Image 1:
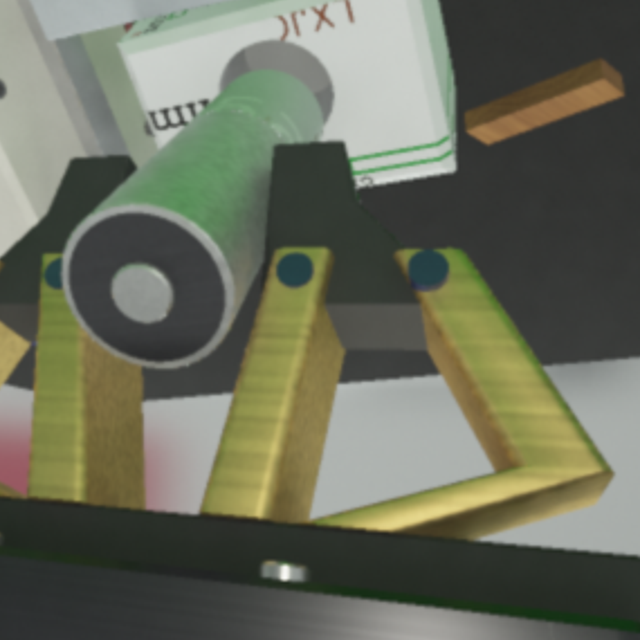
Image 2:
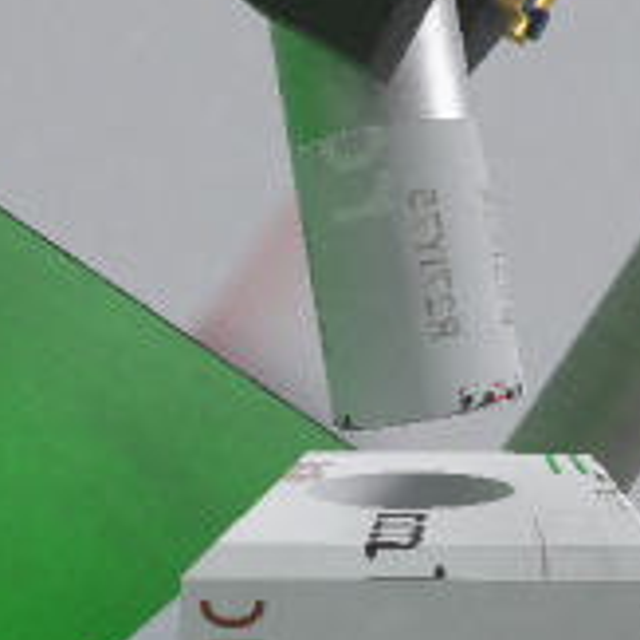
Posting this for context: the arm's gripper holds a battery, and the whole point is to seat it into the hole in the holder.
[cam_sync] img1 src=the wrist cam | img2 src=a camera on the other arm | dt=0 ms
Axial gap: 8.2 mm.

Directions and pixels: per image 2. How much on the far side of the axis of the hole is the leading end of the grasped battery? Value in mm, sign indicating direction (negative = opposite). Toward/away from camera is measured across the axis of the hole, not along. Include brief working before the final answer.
Image 2: tip at [430, 412], hole at [410, 488]
Image 1: tip at [268, 124], hole at [275, 95]
Let g be the gap along the axis, d the offset away from image 2's camera, and s the offset to the right in image 2
s ≈ 2.1 mm
In image 2 it looks 8.0 mm out along the axis: 0.99 g + 0.17 d = 8.0
In image 1 it looks 0.8 mm across the axis (right is positive): 0.78 d + 0.63 s = 0.8
Solving: g = 8.2 mm, d = -0.7 mm
=> -0.7
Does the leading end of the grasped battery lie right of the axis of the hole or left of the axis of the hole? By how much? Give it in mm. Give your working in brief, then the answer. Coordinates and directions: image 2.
Tip at [430, 412], hole at [410, 488]
Gap along the axis ≈ 8.2 mm
Pushed straight in, it lands at [430, 490]
Its miss has a component of 19.8 px right
Scale that way ≈ 9.25 px/mm
Offset = 19.8 / 9.25 = 2.1 mm
=> 2.1 mm right
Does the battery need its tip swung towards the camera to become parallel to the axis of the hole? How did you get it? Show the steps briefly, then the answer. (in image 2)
If it were straight, the battery would be seen about 84° from end-on
It's seen about 86° from end-on
Its back end leans 86 - 84 = 2° away from the camera, so its tip points towards the camera
=> No
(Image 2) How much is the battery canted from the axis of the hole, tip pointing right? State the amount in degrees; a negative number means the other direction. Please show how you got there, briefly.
Tip at [430, 412]
30 mm back along its center line: [384, 141]
If it were straight, that would be at [432, 136]
The difference has a component of 47.9 px left
At about 9.04 px/mm, that's 47.9 / 9.04 = 5.3 mm
Its back end leans asin(5.3 / 30) = 10° that way, so its tip points right
=> +10
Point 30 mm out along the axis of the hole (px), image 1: [245, 169]
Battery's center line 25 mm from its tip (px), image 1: [237, 165]
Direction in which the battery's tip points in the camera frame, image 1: [0.30, -0.37, 0.88]
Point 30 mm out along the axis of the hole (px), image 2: [412, 211]
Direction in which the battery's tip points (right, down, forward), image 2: [0.17, 0.98, -0.10]
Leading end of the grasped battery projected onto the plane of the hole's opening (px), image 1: [275, 106]
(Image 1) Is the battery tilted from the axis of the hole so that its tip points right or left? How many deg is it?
5 degrees right
